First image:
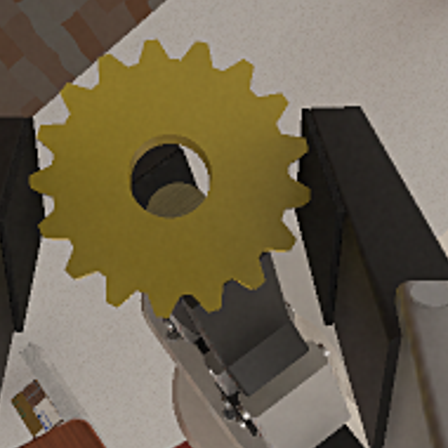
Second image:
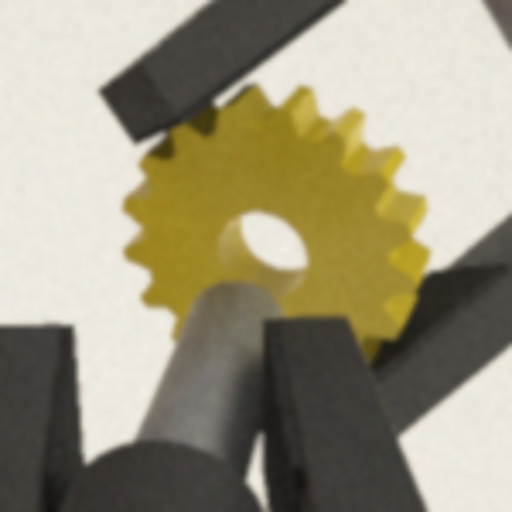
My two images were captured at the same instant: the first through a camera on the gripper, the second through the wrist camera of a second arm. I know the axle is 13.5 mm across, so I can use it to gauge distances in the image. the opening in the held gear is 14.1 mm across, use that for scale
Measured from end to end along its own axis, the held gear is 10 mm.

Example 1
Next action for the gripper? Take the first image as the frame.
Tilt the held gear's rear end 12° further from the camera, pivoting on its leading end. Then slide it straight on.
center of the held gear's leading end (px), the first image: (169, 182)
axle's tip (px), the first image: (178, 214)
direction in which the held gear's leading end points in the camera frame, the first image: [0.04, 0.10, 0.99]
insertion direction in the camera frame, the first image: [0.11, 0.28, 0.95]
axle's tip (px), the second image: (237, 326)
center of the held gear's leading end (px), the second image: (261, 256)
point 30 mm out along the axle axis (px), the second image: (267, 240)
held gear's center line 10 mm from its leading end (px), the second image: (282, 229)
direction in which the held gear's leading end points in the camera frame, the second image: [-0.39, 0.53, -0.76]
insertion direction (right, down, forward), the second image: [-0.20, 0.51, -0.84]
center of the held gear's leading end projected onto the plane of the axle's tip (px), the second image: (237, 324)
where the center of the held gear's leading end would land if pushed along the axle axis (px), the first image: (177, 214)
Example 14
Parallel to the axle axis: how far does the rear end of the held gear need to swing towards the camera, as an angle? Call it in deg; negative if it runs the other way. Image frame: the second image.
-6
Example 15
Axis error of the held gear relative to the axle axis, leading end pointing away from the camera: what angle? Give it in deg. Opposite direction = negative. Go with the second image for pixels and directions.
6
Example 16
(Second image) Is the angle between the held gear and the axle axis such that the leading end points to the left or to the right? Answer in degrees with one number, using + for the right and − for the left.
-10
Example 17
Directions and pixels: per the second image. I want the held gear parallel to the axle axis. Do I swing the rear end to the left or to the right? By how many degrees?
10° left
